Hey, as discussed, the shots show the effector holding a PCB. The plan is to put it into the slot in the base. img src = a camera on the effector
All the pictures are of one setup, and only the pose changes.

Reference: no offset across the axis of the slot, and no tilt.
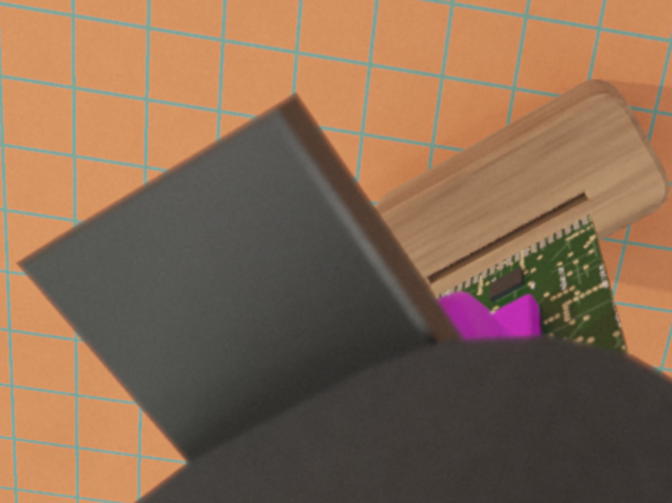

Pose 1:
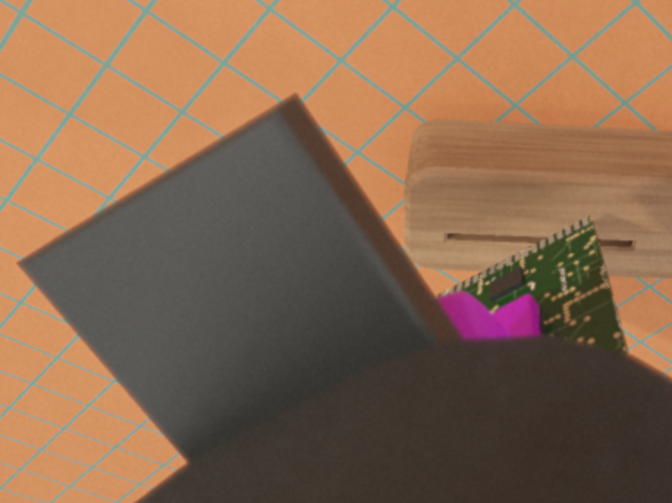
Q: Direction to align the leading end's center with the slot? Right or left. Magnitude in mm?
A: Right, 7.9 mm
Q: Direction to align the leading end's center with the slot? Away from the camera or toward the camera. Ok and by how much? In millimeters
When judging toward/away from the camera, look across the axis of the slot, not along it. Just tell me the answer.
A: Away, 3.3 mm
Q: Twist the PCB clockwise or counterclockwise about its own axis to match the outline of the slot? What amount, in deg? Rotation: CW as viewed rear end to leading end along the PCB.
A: Clockwise, 34 deg
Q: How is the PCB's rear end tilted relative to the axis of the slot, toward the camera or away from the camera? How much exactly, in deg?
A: Toward, 21 deg

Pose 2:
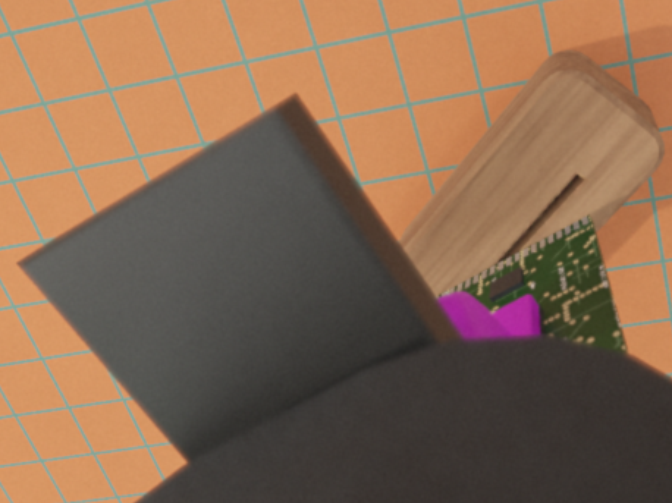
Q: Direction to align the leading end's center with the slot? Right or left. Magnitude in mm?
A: Right, 2.7 mm
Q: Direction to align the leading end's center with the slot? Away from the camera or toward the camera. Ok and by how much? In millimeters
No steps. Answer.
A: Toward, 0.5 mm
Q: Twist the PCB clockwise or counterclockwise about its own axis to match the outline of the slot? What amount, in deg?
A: Counterclockwise, 22 deg
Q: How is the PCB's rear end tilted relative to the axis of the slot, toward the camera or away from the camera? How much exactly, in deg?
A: Toward, 5 deg
